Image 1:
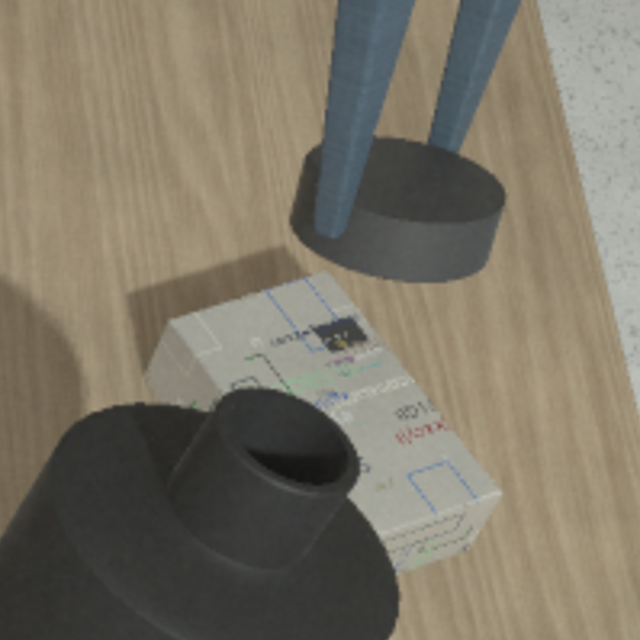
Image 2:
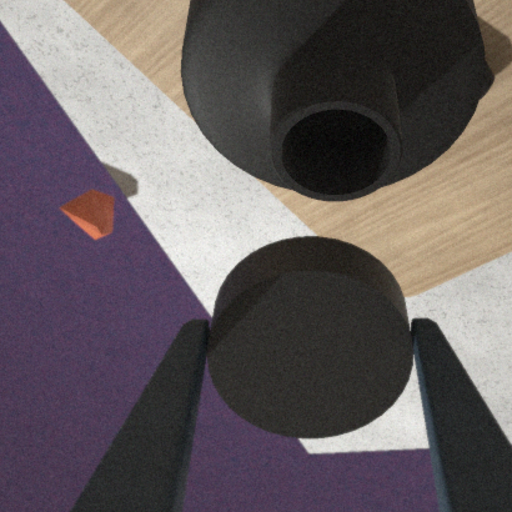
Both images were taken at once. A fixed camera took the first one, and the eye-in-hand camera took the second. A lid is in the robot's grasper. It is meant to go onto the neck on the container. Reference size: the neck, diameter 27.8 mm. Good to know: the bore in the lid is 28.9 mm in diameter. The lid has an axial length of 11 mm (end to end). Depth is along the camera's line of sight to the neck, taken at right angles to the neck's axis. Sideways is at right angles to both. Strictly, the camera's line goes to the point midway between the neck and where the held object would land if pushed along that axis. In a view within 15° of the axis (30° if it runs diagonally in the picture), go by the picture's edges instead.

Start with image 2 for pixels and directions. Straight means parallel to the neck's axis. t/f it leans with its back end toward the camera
true
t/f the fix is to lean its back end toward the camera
false
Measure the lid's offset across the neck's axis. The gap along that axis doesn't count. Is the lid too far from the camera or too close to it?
Too close to the camera, by 4.0 mm.
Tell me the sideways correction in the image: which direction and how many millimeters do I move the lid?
Right, 5.3 mm
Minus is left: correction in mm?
5.3 mm
